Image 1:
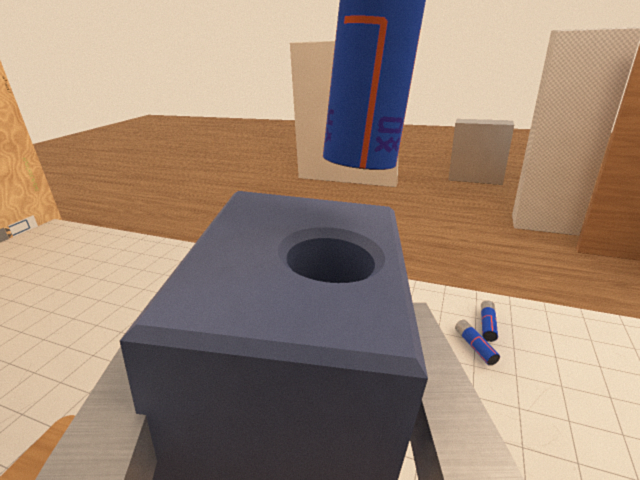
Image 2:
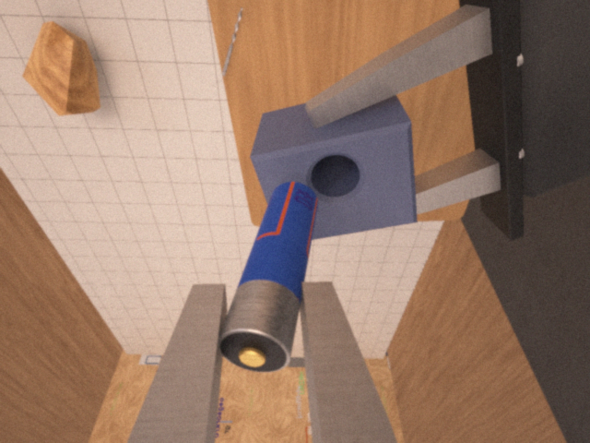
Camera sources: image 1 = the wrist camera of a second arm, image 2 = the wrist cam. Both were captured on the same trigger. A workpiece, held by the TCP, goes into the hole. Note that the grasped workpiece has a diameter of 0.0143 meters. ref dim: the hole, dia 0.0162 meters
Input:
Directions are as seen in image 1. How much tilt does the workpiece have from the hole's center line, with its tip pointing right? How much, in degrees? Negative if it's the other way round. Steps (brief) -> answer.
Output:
Tip at (359, 162)
20 mm back along its center line: (375, 48)
If it were straight, that would be at (373, 47)
The difference has a component of 2.1 px right
At about 5.84 px/mm, that's 2.1 / 5.84 = 0.4 mm
Its rear end leans asin(0.4 / 20) = 1° that way, so its tip points left
Answer: -1

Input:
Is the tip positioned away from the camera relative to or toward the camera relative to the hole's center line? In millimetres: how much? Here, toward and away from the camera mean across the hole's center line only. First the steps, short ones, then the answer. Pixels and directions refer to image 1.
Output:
Image 1: tip at (359, 162), hole at (331, 251)
Image 2: tip at (294, 201), hole at (335, 179)
Let g be the gap along the axis, d the offset away from image 1's camera, and s the offset to the right in image 1
s ≈ 3.1 mm
In image 1 it looks 17.8 mm out along the axis: 0.86 g + 0.51 d - 0.01 s = 17.8
In image 2 it looks -12.8 mm across the axis (right is positive): -1.0 d - 0.08 s = -12.8
Solving: g = 13.3 mm, d = 12.6 mm
Answer: away, 12.6 mm

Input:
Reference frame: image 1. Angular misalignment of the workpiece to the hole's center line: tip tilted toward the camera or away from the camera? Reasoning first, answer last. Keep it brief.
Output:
If it were straight, the workpiece would be seen about 73° from end-on
It's seen about 80° from end-on
Its rear end leans 80 - 73 = 7° away from the camera, so its tip points toward the camera
Answer: toward

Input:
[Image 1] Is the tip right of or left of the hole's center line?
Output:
right
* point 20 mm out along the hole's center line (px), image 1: (343, 142)
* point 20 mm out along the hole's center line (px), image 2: (339, 216)
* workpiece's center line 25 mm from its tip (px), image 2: (278, 260)
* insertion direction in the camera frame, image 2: [0.03, -0.61, 0.79]
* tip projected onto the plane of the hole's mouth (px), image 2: (296, 178)
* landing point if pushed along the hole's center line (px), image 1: (351, 223)

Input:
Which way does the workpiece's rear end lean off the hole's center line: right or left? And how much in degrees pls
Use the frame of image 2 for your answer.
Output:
left, 7°

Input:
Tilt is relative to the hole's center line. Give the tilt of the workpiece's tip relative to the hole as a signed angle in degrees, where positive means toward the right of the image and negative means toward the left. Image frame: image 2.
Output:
+7°
